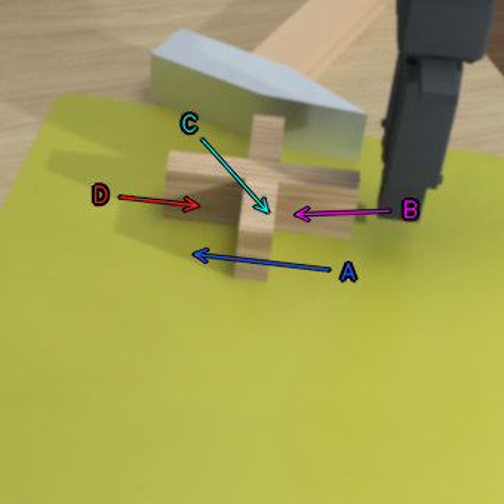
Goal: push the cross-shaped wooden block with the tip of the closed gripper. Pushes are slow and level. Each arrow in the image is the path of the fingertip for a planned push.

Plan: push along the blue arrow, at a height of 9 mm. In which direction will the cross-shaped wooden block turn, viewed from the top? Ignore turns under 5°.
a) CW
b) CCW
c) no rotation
a
